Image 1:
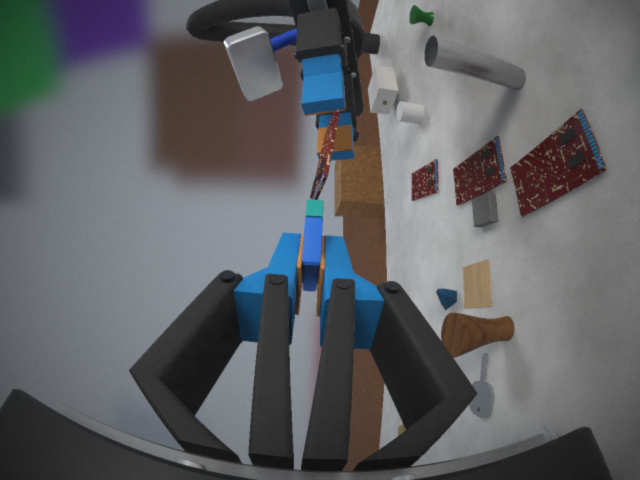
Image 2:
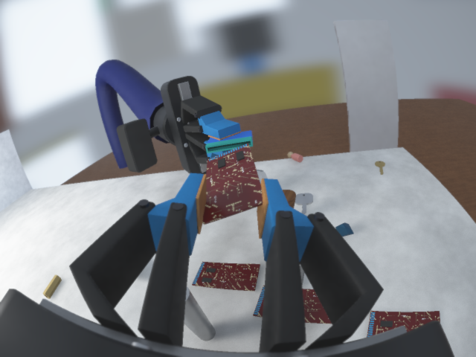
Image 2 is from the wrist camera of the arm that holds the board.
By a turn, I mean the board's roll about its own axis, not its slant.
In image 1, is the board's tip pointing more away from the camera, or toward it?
Toward
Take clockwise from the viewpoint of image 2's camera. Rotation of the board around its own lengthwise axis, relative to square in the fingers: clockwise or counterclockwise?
Counterclockwise
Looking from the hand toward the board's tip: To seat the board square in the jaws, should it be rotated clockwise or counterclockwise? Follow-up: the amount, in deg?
Clockwise, 26°
